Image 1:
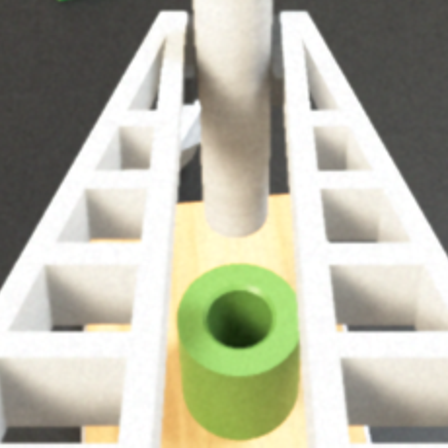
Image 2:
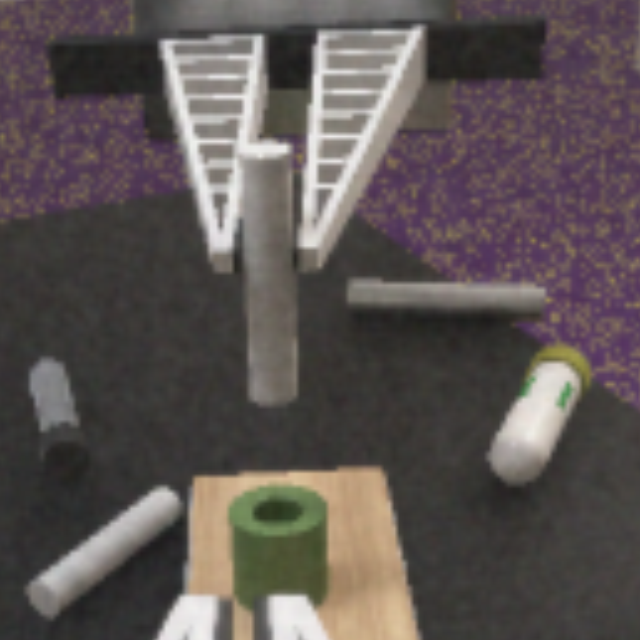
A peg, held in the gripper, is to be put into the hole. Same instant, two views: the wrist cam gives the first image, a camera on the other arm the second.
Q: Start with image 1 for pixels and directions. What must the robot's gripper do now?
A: It's lined up and straight, so slide it straight in.
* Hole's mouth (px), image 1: (239, 316)
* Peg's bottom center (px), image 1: (236, 212)
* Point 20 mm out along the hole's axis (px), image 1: (238, 251)
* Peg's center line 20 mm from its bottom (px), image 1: (235, 130)
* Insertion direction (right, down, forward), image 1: [0.01, 0.78, 0.62]
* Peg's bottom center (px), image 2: (274, 394)
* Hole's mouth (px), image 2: (278, 509)
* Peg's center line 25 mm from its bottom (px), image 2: (270, 291)
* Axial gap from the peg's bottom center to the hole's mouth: 30.5 mm
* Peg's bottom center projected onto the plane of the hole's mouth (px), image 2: (279, 509)
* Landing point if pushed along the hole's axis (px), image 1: (238, 315)
